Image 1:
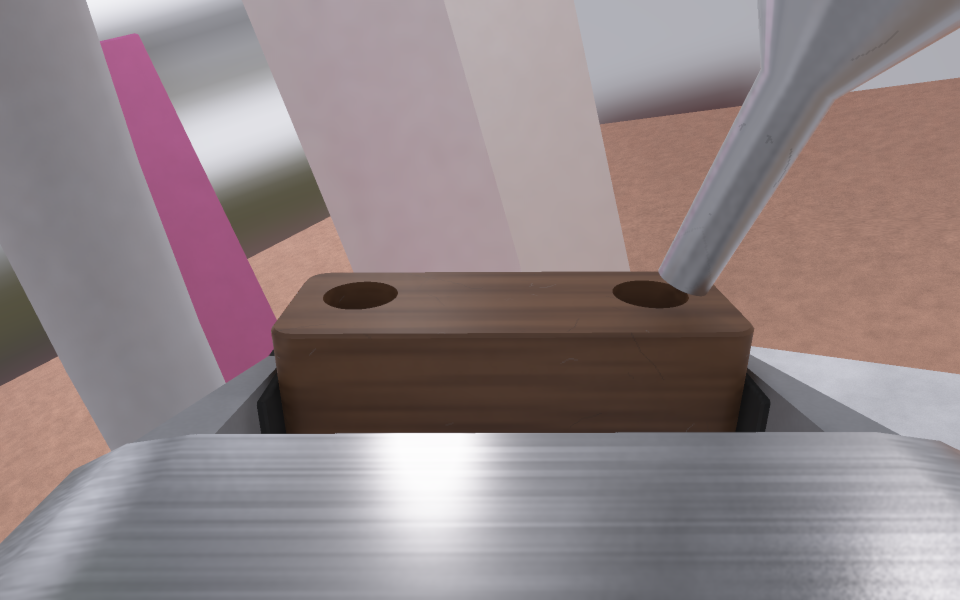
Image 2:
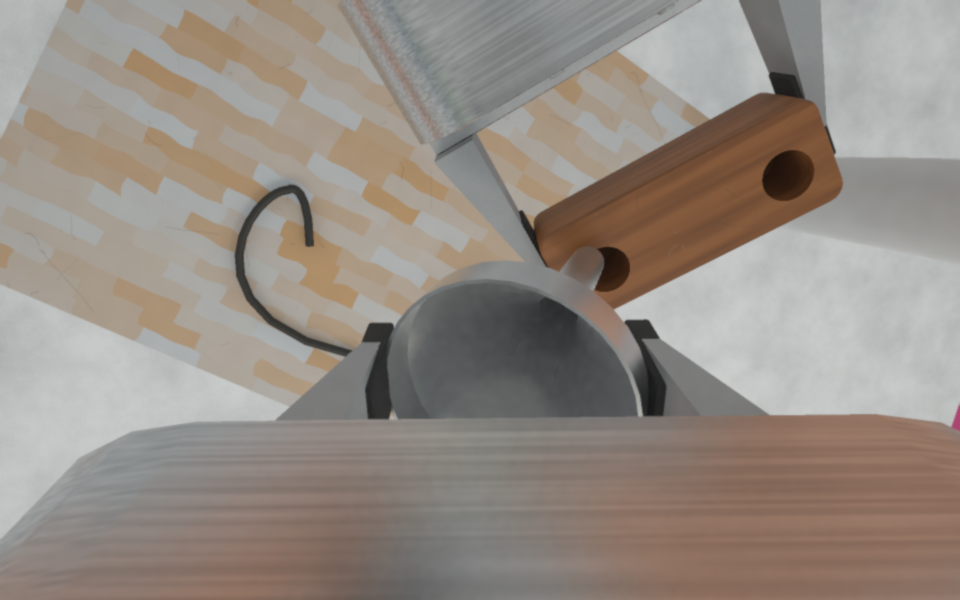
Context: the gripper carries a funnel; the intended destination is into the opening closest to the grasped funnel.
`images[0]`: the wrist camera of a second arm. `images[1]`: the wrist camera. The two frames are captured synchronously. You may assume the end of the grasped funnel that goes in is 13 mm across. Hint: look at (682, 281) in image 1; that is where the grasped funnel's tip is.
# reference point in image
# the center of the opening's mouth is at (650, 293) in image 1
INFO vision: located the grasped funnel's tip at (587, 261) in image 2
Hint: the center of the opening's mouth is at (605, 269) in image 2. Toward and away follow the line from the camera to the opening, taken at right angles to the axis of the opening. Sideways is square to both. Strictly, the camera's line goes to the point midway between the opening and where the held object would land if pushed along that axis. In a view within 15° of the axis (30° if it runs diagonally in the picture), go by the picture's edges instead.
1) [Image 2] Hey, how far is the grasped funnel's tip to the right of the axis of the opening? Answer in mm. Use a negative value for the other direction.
-4.0
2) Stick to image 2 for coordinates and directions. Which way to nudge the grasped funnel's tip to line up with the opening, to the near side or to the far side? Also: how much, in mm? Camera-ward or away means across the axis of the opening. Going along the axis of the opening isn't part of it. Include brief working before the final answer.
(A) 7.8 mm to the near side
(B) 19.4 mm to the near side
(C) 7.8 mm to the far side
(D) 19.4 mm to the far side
Image 2: tip at (587, 261), opening at (605, 269)
Image 1: tip at (682, 281), opening at (650, 293)
Let g be the gap along the axis, d the offset away from image 2's camera, and s the offset to the right in image 2
s ≈ -4.0 mm
In image 2 it looks -5.0 mm out along the axis: 0.39 g + 0.92 d + 0.02 s = -5.0
In image 1 it looks 3.1 mm out along the axis: 0.93 g + 0.35 d - 0.1 s = 3.1
Solving: g = 5.8 mm, d = -7.8 mm
=> C
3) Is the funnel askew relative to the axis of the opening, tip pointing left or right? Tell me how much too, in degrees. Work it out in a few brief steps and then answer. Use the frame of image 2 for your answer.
Tip at (587, 261)
50 mm back along its center line: (546, 332)
If it were straight, that would be at (620, 329)
The difference has a component of 67.2 px left
At about 4.09 px/mm, that's 67.2 / 4.09 = 16.4 mm
Its tail end leans asin(16.4 / 50) = 19° that way, so its tip points right
=> 19° right
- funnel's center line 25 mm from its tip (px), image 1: (749, 166)
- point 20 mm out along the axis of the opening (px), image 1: (660, 202)
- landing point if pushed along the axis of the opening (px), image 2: (584, 255)
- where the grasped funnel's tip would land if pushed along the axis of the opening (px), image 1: (679, 307)
